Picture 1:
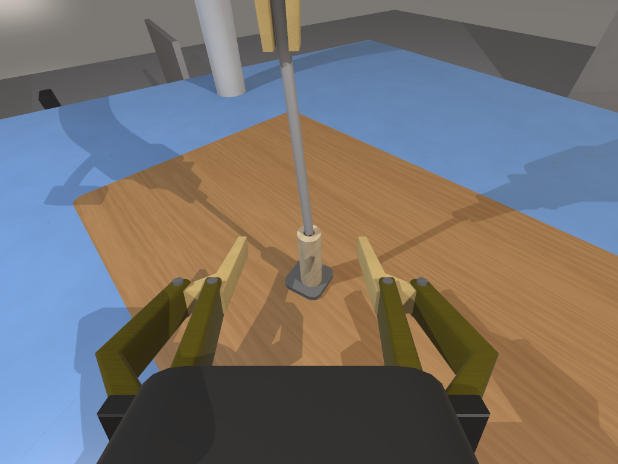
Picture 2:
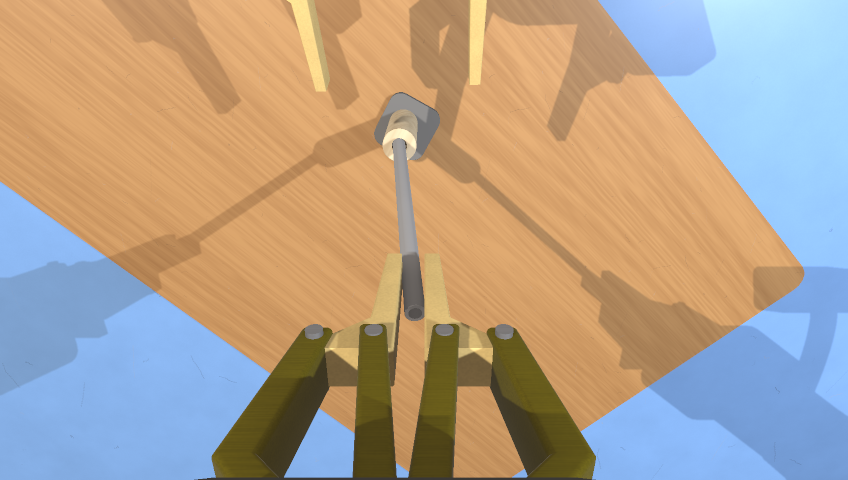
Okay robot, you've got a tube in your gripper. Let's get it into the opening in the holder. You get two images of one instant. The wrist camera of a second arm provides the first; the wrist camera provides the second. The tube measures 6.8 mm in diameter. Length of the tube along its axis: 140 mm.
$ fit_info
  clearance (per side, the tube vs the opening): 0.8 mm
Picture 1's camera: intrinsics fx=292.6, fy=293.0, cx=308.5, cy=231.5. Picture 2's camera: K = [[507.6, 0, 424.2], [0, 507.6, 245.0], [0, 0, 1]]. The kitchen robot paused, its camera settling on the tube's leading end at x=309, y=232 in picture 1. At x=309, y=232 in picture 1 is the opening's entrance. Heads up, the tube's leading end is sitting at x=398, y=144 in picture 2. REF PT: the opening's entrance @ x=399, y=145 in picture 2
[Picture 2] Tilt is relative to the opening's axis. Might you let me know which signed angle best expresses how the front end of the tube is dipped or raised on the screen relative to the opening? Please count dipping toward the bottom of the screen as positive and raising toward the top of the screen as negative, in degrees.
-8°
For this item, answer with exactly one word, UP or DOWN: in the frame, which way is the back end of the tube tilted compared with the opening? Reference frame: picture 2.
DOWN
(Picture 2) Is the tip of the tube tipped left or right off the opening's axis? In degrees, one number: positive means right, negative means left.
-5
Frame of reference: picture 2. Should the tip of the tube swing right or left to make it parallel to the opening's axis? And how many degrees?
right, 5 degrees
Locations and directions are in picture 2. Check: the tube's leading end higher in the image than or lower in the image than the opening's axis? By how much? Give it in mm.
higher, 1 mm
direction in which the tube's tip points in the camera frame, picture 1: [0.11, 0.80, 0.60]
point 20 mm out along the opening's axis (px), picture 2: x=397, y=155
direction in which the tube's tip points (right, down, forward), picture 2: [-0.08, -0.55, 0.83]
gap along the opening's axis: 2 mm
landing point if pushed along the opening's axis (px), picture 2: x=399, y=143
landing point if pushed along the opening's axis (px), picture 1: x=309, y=233
